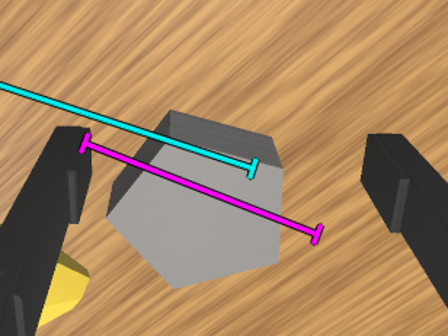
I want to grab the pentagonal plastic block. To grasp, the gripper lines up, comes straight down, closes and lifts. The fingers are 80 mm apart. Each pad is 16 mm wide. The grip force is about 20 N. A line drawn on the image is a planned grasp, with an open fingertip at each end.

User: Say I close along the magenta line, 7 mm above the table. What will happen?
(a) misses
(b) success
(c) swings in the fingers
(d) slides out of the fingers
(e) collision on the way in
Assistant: b
